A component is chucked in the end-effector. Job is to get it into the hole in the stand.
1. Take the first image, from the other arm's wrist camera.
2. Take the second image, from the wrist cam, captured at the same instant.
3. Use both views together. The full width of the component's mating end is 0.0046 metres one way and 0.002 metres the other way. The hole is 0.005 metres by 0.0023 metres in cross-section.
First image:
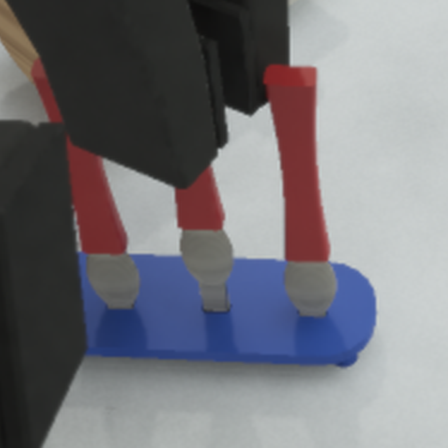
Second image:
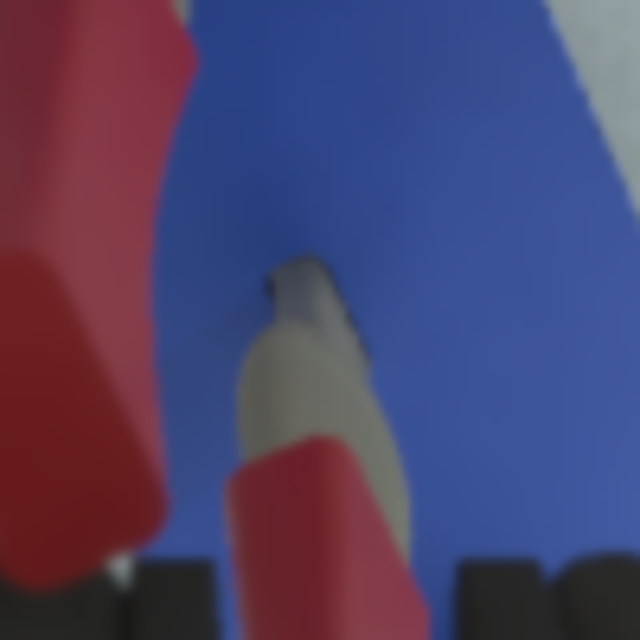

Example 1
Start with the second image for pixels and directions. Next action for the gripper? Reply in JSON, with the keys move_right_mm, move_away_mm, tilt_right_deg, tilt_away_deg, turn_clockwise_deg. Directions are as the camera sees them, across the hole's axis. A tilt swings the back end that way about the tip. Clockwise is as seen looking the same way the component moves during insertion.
{"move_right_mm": -0.1, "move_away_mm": 0.0, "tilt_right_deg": 0, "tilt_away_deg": 0, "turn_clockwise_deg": 0}

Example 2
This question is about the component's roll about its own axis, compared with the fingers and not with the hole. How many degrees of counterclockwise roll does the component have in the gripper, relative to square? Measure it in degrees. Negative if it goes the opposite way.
26

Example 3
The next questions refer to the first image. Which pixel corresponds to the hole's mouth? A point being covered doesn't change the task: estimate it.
x=216, y=307

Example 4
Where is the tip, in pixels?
x=216, y=306

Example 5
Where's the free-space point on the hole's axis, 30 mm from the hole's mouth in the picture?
x=196, y=194

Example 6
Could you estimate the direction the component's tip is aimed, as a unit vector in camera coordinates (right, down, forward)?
[0.01, 0.64, 0.77]

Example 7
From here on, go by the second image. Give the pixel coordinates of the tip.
x=320, y=325

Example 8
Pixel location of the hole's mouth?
x=317, y=323

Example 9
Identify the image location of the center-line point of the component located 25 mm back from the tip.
x=327, y=577

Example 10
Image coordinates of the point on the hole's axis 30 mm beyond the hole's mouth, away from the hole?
x=325, y=635

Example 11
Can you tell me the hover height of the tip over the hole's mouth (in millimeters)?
0.2 mm

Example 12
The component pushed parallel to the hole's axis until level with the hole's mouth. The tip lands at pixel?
x=320, y=323

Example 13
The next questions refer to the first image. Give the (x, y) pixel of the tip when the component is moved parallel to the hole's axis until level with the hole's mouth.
x=216, y=307
